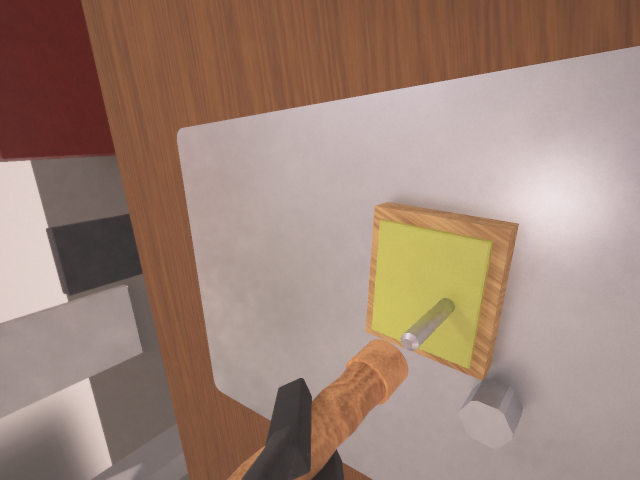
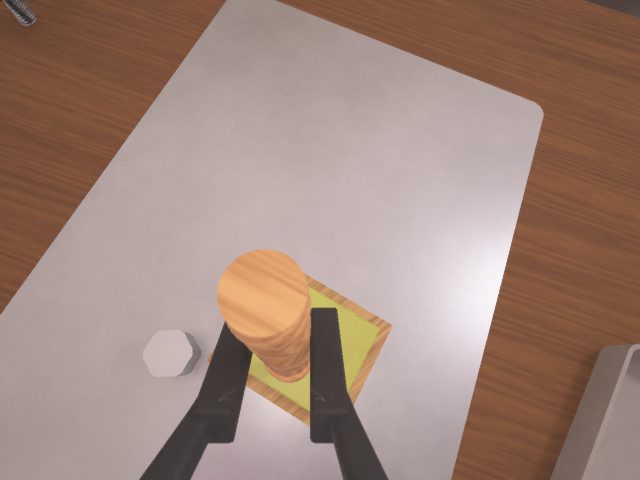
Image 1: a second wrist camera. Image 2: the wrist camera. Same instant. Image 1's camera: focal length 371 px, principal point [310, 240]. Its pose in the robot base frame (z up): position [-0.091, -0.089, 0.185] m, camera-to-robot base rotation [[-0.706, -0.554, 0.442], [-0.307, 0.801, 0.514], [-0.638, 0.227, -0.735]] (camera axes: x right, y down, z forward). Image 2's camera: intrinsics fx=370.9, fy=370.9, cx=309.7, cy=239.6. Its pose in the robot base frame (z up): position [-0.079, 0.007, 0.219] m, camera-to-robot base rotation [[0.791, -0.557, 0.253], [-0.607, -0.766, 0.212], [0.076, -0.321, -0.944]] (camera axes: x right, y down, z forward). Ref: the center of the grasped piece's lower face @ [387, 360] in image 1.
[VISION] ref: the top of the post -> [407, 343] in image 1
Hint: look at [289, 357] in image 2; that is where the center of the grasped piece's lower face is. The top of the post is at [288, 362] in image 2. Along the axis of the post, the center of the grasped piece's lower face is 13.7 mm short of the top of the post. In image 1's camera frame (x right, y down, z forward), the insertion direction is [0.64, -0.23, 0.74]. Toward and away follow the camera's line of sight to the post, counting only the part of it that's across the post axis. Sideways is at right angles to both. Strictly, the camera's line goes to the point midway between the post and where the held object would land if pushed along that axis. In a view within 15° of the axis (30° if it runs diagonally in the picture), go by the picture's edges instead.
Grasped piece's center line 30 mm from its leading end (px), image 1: [336, 411]
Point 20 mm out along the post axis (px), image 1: [382, 368]
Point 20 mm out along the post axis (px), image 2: [290, 361]
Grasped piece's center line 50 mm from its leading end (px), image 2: [279, 332]
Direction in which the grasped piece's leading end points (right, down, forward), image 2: [0.00, 0.41, 0.91]
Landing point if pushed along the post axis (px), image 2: [289, 357]
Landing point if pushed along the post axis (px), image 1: [403, 344]

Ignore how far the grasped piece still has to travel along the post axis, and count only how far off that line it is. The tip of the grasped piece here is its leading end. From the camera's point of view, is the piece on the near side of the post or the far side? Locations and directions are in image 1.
The far side.

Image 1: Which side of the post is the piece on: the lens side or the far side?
the far side

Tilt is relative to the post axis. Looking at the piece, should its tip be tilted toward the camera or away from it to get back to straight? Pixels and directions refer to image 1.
away

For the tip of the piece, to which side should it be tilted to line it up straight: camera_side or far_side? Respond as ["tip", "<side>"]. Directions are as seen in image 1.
["tip", "far_side"]

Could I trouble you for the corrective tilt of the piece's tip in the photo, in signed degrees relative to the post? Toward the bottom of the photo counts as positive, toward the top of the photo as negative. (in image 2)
-5.4°

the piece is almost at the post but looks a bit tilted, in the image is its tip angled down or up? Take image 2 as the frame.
its tip is angled down.
